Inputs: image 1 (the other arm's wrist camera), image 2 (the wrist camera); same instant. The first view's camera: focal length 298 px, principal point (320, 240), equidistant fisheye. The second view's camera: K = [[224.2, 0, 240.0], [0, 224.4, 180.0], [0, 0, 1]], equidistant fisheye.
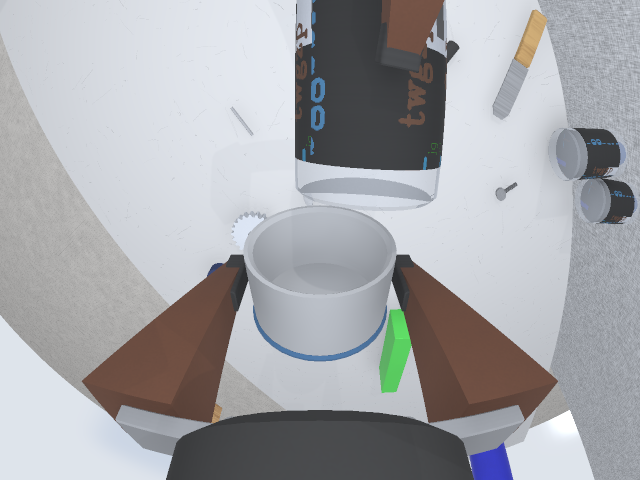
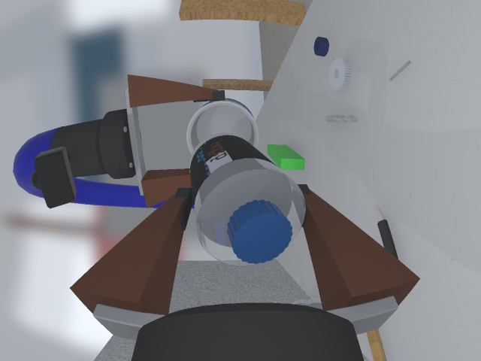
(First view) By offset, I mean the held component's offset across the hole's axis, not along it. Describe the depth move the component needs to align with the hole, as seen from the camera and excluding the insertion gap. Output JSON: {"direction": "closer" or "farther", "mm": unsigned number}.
{"direction": "closer", "mm": 2}
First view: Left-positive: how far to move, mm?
18 mm
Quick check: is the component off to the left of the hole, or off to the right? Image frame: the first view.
It's off to the right.
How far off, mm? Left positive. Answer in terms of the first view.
-18 mm
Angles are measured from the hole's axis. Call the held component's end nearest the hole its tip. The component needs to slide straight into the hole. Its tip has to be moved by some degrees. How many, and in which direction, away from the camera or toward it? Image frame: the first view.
12 degrees, away from the camera.
